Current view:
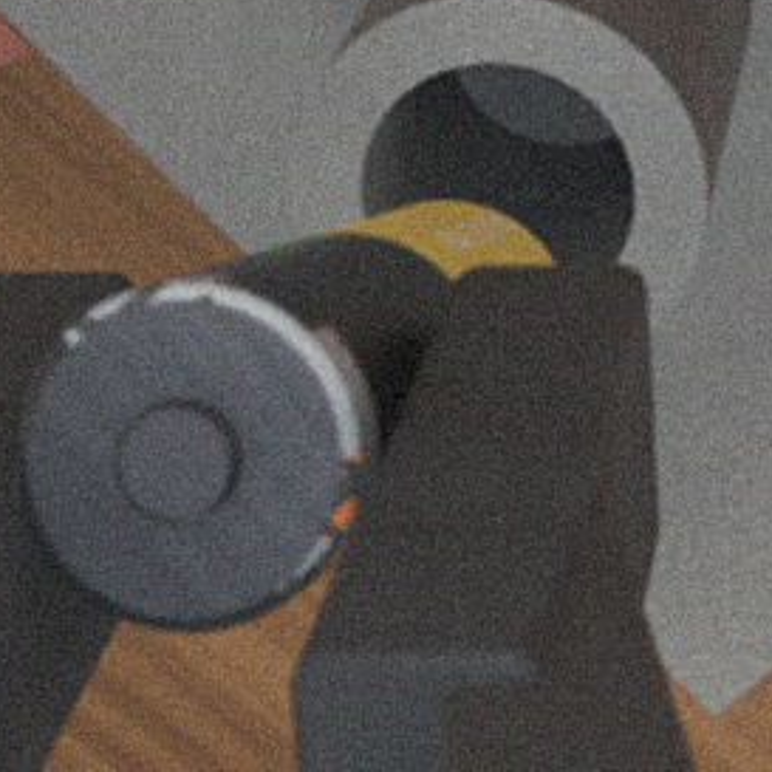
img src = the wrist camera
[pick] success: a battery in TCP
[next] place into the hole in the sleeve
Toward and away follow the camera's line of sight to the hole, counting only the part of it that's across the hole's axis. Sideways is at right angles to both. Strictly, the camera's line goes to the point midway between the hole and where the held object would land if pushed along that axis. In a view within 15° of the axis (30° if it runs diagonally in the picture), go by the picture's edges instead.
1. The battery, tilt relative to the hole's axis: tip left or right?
right
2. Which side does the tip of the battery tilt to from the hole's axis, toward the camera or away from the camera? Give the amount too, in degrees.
away, 14°
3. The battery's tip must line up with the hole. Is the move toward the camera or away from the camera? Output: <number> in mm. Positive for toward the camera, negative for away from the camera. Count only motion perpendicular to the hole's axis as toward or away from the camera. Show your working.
Tip at (447, 329), hole at (497, 193)
Gap along the axis ≈ 19.5 mm
Pushed straight in, it lands at (498, 204)
Its miss has a component of 10.0 px away from the camera
Scale that way ≈ 15.23 px/mm
Offset = 10.0 / 15.23 = 0.7 mm
Answer: 0.7
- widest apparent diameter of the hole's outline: 276 px
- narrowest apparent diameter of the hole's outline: 255 px
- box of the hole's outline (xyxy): [361, 63, 634, 321]
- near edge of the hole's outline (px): (546, 73)
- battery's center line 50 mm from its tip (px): (183, 459)
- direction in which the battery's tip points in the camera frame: [0.08, 0.00, 1.00]
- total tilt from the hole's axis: 17°
